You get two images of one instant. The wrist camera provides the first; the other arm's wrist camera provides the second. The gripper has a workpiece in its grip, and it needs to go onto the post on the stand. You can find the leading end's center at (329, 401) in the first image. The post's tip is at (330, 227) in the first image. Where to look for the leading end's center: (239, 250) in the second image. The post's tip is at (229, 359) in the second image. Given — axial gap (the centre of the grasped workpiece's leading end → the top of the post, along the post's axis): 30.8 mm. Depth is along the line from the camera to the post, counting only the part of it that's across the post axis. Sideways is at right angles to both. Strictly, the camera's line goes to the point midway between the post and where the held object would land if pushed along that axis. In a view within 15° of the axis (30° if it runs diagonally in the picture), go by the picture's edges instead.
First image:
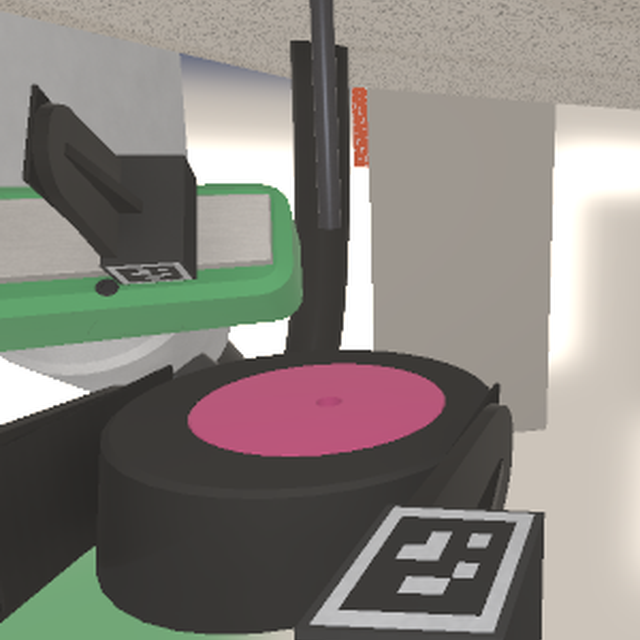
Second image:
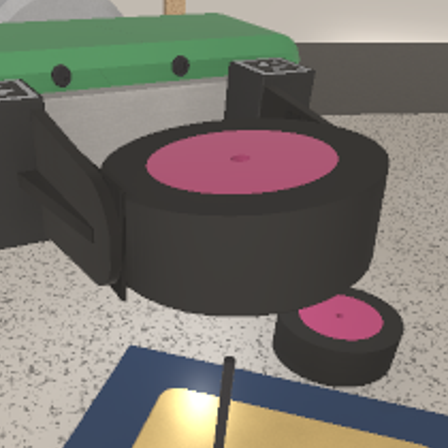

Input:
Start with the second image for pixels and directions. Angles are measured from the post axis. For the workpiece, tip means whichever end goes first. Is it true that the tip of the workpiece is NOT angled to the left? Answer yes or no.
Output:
yes
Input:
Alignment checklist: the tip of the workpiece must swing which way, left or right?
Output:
left
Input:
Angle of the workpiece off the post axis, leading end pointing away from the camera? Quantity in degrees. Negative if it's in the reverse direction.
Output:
0
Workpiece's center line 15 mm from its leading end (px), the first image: (322, 482)
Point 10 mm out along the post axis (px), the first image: (332, 286)
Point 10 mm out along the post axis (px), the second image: (234, 327)
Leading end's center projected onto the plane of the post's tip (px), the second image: (225, 360)
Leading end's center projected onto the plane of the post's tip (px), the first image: (322, 226)
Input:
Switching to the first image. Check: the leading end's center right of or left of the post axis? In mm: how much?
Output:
Left, 1.1 mm
